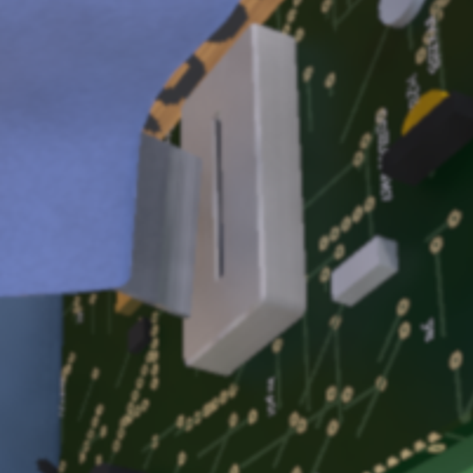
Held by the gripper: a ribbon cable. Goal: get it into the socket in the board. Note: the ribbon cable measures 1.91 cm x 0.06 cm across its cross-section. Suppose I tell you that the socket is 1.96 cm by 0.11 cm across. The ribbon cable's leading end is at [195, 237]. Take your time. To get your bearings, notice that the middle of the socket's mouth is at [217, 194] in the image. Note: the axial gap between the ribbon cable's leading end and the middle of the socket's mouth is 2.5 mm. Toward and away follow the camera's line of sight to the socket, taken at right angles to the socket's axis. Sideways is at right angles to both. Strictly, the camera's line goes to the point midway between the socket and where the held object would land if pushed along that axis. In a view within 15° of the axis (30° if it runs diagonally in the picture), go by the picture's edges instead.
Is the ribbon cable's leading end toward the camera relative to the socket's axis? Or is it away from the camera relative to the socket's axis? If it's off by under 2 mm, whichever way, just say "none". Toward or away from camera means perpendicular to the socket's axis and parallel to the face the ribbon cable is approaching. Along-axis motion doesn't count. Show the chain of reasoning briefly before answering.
Leading end at [195, 237], socket at [217, 194]
Gap along the axis ≈ 2.5 mm
Pushed straight in, it lands at [216, 243]
Its miss has a component of 14.3 px toward the camera
Scale that way ≈ 4.34 px/mm
Offset = 14.3 / 4.34 = 3.3 mm
So: toward
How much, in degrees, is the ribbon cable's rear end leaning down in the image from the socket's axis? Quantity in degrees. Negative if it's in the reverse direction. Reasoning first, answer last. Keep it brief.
Leading end at [195, 237]
10 mm back along its center line: [111, 201]
If it were straight, that would be at [108, 211]
The difference has a component of 10.4 px up in the image
At about 10.55 px/mm, that's 10.4 / 10.55 = 1.0 mm
Its rear end leans asin(1.0 / 10) = 6° that way, so its leading end points down in the image
So: -6
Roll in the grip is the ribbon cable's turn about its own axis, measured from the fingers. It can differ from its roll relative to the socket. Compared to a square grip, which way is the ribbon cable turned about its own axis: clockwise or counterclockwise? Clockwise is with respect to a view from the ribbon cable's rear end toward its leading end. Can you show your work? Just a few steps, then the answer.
Across its leading end, its midline runs from [189, 316] to [201, 162]
Square in the fingers, that would run from [203, 302] to [187, 177]
So it's rolled about 15° clockwise
So: clockwise
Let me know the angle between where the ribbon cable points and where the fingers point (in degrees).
60°
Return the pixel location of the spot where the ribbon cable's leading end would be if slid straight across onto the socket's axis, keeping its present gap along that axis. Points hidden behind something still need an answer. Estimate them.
[196, 187]
